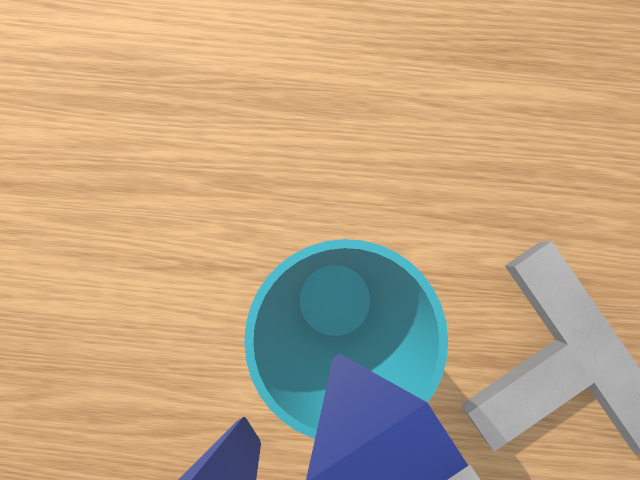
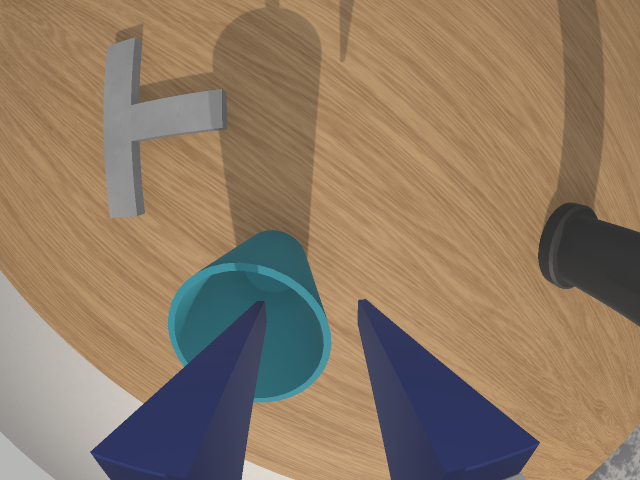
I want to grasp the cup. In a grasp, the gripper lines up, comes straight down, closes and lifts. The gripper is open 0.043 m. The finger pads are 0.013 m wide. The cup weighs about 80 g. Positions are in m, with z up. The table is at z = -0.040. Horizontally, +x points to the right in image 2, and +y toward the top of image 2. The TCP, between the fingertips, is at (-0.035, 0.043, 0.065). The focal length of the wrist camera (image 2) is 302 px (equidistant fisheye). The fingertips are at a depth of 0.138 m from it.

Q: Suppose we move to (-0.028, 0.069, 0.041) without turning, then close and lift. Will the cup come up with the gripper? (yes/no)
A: no

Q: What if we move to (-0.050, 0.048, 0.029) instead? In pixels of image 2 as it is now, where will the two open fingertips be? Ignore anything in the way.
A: (246, 274) and (321, 273)

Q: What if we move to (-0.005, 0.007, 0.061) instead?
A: (327, 367) and (405, 362)

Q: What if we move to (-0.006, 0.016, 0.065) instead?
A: (326, 357) and (408, 352)

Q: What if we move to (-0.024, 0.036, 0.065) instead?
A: (288, 324) and (378, 321)

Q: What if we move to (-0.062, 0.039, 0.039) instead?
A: (225, 296) and (301, 296)

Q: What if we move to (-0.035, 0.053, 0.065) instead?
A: (264, 291) and (358, 290)

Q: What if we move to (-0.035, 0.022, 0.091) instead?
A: (262, 383) and (363, 381)

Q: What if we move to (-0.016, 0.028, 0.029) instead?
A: (306, 306) and (377, 304)
